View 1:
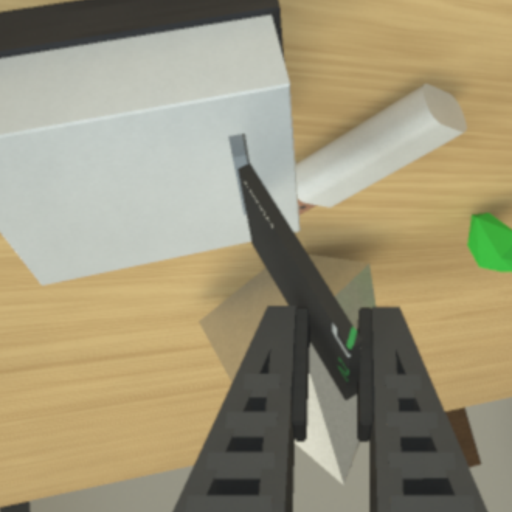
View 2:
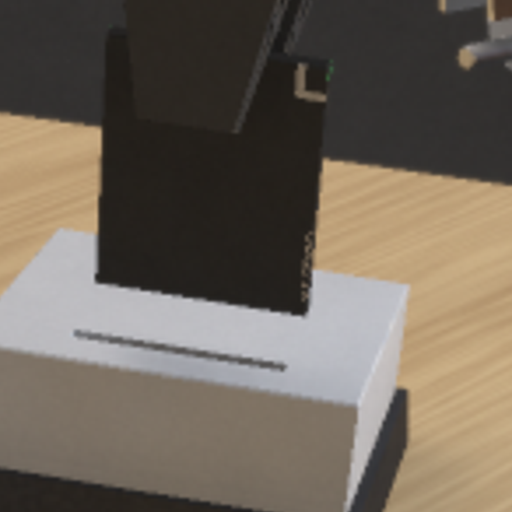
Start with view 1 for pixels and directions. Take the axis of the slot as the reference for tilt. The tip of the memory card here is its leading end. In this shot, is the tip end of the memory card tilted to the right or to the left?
It's tilted to the left.

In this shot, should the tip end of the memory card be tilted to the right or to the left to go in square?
It should be tilted to the right.

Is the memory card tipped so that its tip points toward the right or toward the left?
Its tip points toward the left.

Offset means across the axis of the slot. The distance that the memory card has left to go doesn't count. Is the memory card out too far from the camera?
No
